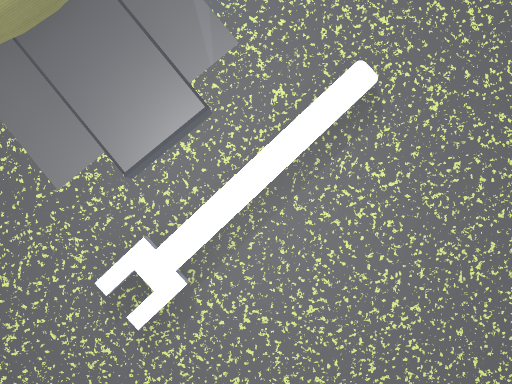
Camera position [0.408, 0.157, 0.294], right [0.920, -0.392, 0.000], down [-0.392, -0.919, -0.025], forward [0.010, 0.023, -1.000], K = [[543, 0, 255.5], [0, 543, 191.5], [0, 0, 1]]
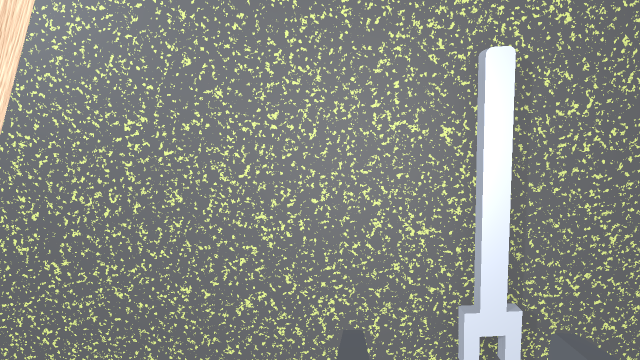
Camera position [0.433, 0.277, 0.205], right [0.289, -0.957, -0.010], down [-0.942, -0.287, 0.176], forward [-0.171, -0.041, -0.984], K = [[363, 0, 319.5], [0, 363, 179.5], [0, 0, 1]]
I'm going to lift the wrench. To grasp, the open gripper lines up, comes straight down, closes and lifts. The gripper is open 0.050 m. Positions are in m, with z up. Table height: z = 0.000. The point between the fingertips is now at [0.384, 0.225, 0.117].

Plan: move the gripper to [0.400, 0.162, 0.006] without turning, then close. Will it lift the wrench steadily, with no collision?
Yes.

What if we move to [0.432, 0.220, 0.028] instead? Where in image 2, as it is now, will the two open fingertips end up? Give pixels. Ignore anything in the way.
[383, 150] and [486, 151]

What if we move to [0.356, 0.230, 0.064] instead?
[319, 323] and [437, 324]
